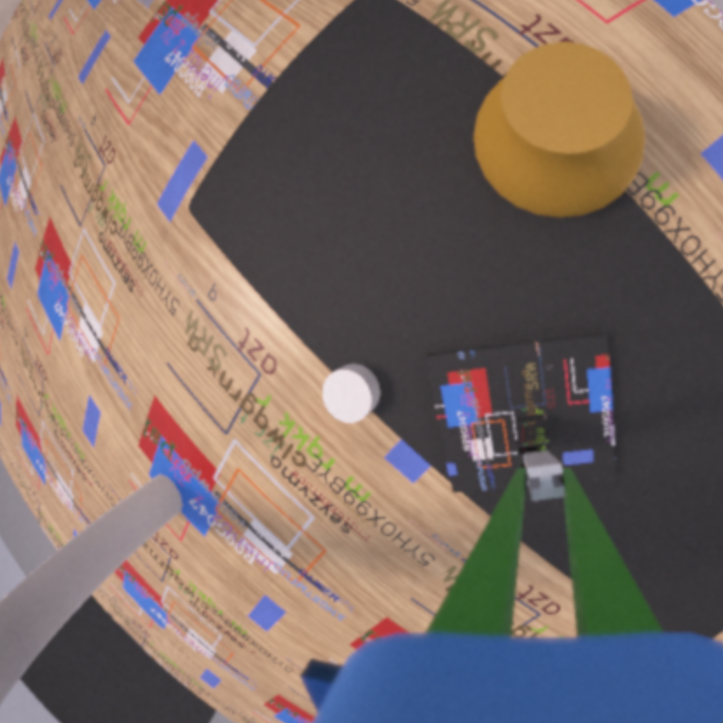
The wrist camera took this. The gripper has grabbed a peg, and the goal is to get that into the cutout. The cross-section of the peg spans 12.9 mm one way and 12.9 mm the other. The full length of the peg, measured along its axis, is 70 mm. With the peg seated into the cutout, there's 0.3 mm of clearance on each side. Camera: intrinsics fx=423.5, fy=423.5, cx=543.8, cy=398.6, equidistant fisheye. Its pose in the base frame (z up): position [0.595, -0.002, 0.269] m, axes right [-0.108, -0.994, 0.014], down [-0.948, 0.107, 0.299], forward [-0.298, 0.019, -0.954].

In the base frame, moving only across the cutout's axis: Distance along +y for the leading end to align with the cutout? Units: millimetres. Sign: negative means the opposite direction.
3.1
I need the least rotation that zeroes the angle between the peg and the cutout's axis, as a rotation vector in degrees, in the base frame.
[-6, -20, 0]
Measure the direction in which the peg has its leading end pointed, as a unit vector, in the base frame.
[-0.34, 0.09, -0.94]
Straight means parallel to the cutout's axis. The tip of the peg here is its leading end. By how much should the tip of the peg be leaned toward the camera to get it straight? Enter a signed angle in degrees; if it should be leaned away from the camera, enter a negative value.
21°
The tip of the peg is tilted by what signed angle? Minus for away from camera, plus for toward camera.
-21°
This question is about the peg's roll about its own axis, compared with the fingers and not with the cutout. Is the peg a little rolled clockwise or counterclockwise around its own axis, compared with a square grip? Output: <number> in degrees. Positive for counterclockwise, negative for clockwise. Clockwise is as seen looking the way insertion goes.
7
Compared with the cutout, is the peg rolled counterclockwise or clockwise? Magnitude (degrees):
0 deg
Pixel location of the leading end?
(536, 464)
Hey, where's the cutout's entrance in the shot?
(531, 457)
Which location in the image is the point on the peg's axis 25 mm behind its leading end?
(539, 469)
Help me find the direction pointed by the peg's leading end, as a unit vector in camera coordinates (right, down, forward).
[-0.07, 0.05, 1.00]
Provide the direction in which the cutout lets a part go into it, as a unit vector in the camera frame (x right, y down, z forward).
[-0.01, -0.30, 0.95]
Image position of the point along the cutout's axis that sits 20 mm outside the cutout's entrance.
(530, 473)
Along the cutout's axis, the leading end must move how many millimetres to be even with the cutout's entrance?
9.6 mm
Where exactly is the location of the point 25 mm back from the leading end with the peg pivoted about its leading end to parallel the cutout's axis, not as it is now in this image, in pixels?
(536, 486)
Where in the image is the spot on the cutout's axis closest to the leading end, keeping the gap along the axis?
(531, 464)
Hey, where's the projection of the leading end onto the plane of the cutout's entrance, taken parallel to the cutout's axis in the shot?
(536, 456)
